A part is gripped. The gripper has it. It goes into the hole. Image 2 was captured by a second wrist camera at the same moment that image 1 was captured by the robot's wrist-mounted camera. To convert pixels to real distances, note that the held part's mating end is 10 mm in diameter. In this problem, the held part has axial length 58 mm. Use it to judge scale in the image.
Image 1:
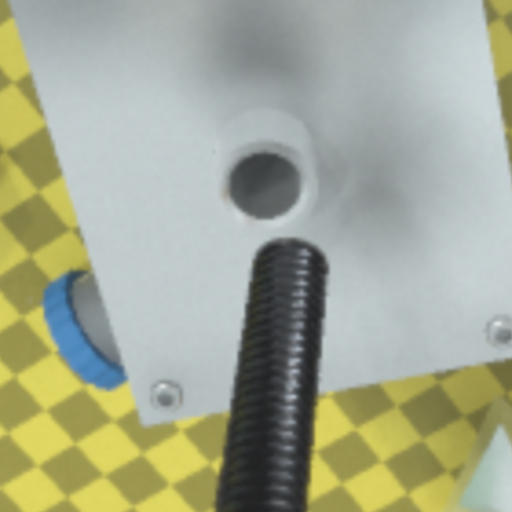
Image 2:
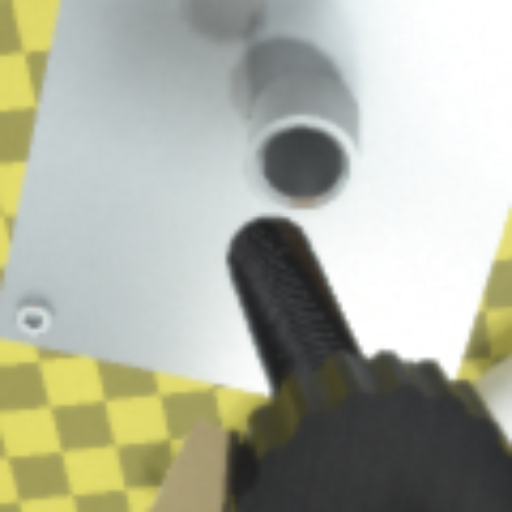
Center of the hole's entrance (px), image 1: (265, 189)
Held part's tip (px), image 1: (290, 262)
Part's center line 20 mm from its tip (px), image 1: (275, 388)
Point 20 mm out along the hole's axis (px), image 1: (265, 258)
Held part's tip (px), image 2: (267, 253)
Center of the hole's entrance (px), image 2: (302, 167)
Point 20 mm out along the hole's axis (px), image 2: (294, 256)
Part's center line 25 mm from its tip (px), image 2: (307, 348)
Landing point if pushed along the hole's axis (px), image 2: (279, 158)
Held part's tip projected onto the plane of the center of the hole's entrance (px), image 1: (287, 188)
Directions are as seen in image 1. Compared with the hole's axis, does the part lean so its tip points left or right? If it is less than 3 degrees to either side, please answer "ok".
Right
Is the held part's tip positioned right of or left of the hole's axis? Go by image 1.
Right
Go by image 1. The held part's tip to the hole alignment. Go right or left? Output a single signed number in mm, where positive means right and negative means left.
-3.2
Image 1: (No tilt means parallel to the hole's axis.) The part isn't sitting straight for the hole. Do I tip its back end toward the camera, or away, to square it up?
Toward
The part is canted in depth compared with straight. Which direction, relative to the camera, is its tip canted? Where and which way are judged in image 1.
Toward the camera
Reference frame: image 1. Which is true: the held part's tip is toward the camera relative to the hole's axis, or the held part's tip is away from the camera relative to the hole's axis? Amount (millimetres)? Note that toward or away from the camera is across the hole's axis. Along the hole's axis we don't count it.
0.0 mm
